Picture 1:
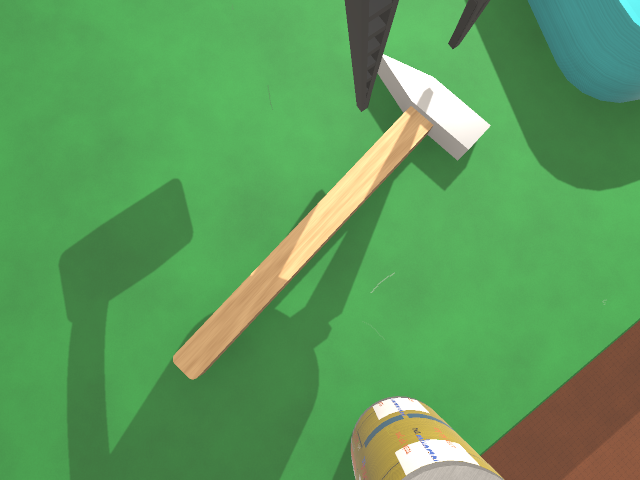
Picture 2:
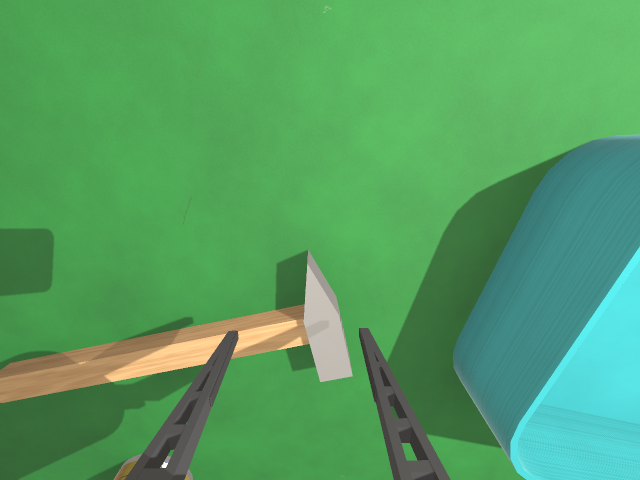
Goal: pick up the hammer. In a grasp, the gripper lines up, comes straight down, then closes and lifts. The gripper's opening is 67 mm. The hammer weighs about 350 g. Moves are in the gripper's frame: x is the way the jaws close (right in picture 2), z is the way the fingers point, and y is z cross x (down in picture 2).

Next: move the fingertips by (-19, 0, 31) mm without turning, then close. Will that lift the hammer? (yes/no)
no
